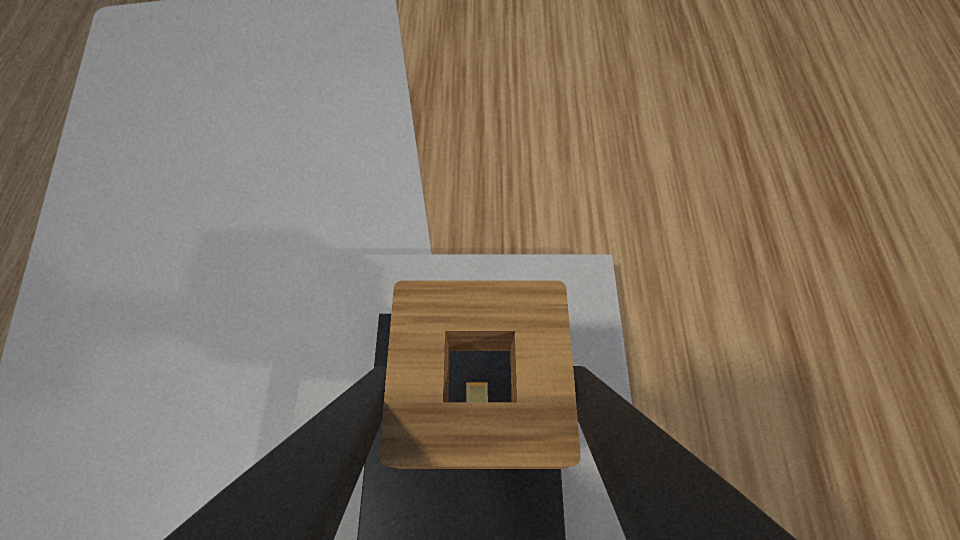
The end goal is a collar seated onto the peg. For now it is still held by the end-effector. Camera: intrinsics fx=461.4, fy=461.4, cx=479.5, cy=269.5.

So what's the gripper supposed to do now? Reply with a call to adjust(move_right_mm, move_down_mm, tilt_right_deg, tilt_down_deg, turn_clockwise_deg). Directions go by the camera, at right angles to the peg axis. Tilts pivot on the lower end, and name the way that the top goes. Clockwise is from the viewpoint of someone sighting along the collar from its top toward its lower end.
adjust(-1.0, 0.4, 0, 0, 0)
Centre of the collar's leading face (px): x=479, y=381
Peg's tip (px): x=477, y=392
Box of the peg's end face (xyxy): [469, 385, 484, 400]
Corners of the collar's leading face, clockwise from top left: x=404, y=305, x=555, y=305, x=566, y=469, x=393, y=469
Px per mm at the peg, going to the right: 3.0
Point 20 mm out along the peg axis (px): x=476, y=380
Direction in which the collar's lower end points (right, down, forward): [0.00, 0.42, 0.91]

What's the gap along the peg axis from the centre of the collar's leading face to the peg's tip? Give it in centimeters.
Hard to tell when looking along the axis: probably 1.2 to 2.9 cm. A look from the side would help.
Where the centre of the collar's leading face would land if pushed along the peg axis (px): x=479, y=391
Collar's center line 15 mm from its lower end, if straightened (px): x=479, y=370
